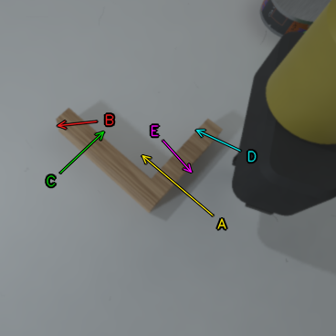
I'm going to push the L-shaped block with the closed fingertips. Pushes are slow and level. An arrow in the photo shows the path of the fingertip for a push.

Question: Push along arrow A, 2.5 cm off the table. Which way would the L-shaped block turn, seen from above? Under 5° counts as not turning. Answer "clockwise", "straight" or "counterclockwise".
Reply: straight
